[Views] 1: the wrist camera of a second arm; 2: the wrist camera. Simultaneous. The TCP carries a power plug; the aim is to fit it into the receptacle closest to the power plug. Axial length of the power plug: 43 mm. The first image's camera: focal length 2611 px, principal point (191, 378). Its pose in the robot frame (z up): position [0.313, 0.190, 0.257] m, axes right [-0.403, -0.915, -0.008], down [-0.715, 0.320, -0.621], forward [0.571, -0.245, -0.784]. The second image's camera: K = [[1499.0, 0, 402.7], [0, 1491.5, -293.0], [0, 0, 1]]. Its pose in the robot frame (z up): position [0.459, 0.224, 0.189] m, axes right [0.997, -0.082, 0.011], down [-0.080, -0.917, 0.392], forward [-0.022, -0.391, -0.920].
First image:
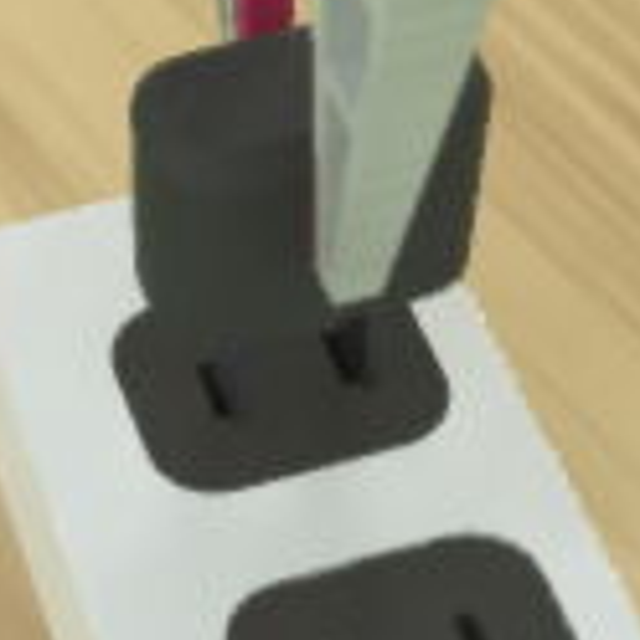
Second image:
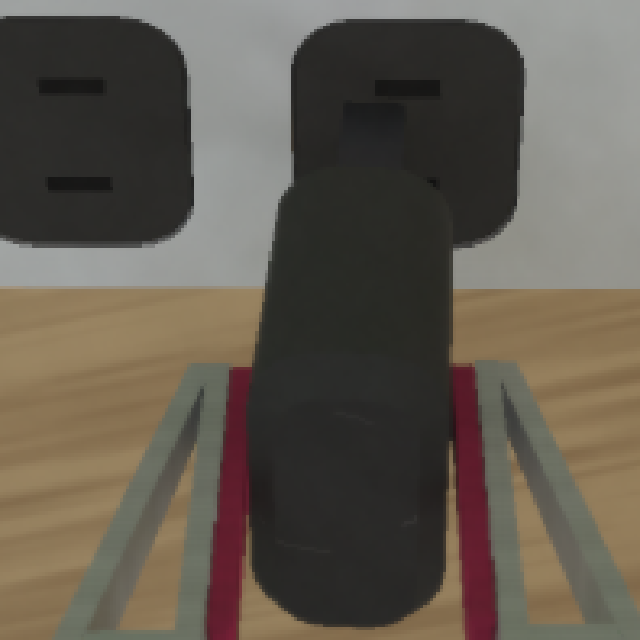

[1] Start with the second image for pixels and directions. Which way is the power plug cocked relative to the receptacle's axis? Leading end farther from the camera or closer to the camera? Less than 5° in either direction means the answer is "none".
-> none

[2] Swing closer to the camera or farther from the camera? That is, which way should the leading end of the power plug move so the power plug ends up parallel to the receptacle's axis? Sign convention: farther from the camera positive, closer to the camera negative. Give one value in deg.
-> -0.3

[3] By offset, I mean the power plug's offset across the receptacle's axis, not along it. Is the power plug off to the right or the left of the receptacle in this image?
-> The left

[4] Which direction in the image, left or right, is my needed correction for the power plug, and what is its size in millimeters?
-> Right, 3 mm

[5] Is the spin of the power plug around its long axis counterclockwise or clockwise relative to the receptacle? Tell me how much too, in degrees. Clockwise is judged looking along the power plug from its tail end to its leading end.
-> 0.0°

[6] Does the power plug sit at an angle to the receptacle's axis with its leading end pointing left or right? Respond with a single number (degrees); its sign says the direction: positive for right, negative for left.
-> 2.5

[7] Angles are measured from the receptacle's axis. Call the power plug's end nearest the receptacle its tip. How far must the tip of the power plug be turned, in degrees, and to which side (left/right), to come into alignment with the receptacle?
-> 2.5 degrees, left

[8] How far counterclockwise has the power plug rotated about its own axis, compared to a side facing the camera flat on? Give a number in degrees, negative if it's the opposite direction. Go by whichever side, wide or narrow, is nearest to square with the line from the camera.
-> 3.0

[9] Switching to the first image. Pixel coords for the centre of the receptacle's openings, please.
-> (279, 373)

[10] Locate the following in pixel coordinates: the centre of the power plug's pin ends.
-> (295, 382)

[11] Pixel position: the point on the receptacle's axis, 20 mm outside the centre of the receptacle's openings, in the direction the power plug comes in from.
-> (283, 235)

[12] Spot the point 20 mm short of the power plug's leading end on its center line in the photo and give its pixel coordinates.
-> (302, 251)

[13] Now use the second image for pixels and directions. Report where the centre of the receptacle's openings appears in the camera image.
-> (406, 138)

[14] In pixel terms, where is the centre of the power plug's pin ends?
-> (374, 156)

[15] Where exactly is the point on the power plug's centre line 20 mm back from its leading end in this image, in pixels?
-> (363, 300)

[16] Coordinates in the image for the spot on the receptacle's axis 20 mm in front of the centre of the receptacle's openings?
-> (409, 278)

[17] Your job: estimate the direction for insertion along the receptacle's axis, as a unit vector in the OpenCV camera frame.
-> [-0.01, -0.39, 0.92]

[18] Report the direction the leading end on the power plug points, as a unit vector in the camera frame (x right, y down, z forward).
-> [0.03, -0.39, 0.92]

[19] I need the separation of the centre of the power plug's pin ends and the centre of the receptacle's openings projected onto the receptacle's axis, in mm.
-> 2

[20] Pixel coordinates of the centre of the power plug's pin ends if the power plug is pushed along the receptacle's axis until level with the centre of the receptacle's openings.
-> (374, 140)

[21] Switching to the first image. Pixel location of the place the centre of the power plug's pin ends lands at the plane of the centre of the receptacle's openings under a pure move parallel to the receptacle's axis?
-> (294, 398)
